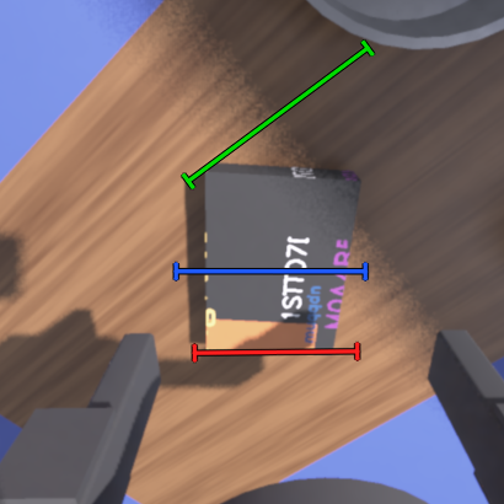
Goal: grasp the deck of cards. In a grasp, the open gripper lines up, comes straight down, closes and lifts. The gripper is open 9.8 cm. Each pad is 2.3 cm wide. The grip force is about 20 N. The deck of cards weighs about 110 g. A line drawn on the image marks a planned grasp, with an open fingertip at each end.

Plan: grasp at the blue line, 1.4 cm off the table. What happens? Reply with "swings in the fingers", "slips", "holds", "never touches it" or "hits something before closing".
holds
